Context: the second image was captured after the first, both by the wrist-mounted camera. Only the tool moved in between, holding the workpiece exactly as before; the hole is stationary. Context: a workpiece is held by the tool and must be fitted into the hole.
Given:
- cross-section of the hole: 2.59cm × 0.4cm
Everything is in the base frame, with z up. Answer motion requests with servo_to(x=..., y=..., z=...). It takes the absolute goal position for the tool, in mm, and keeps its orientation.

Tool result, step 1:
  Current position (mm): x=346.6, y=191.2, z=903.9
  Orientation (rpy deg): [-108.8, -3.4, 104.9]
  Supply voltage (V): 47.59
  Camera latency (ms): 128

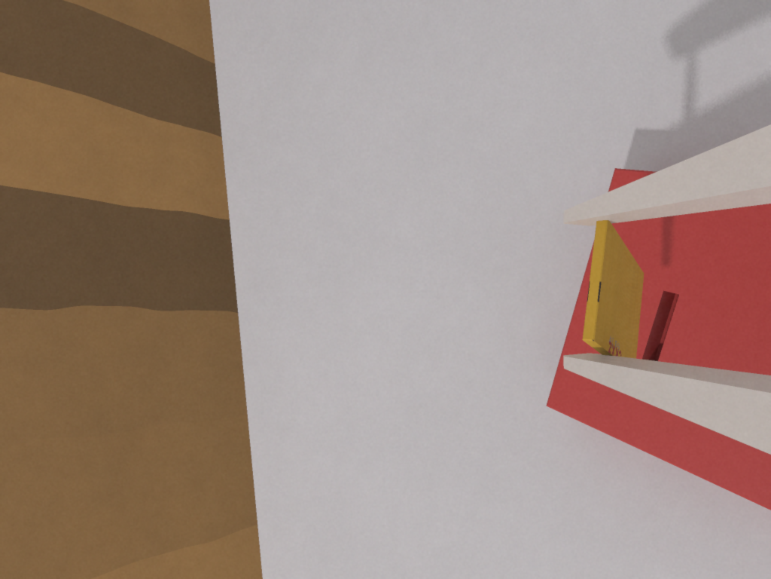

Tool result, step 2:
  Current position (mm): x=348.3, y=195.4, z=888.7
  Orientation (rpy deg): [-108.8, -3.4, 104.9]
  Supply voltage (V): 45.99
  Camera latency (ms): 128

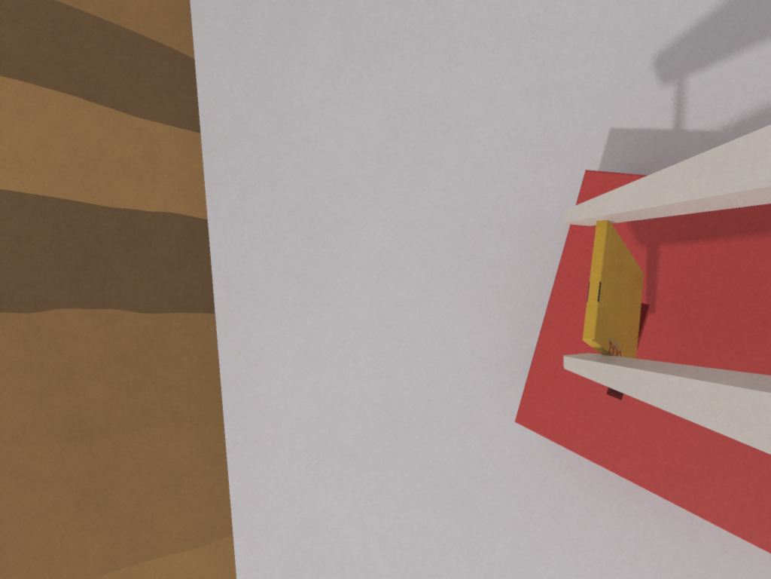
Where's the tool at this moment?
x=348.3, y=195.4, z=888.7

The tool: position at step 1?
x=346.6, y=191.2, z=903.9
